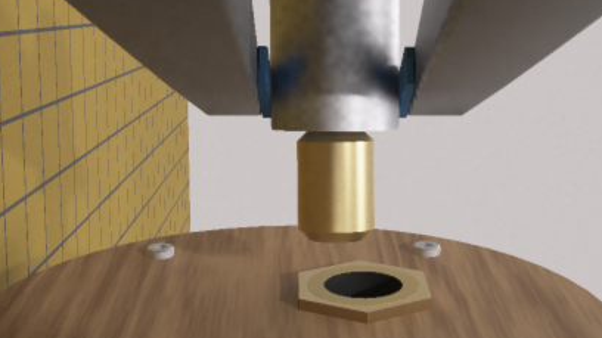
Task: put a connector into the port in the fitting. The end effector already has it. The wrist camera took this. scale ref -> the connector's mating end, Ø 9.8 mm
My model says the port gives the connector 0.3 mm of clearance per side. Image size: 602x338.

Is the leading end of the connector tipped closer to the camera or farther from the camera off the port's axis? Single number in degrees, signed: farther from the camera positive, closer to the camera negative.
-10
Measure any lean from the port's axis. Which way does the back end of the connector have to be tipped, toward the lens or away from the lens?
Toward the lens
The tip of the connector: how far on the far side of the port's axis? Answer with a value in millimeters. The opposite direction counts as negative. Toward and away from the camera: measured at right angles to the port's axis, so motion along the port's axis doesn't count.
-3.0
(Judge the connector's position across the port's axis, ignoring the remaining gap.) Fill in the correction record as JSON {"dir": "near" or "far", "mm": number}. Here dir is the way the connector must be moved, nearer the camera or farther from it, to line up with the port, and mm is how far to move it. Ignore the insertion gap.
{"dir": "far", "mm": 3.0}
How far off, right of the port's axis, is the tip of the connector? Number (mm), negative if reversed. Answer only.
-3.5
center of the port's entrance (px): (363, 284)
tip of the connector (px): (336, 239)
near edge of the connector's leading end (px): (335, 242)
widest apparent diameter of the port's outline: 79 px
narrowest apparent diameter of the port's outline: 27 px
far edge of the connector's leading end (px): (336, 235)
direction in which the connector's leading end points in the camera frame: [0.01, 1.00, 0.07]
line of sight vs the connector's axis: 82 deg
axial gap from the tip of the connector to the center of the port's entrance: 7.2 mm
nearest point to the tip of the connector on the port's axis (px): (363, 232)
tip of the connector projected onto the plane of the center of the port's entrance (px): (336, 292)
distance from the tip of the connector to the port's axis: 4.6 mm
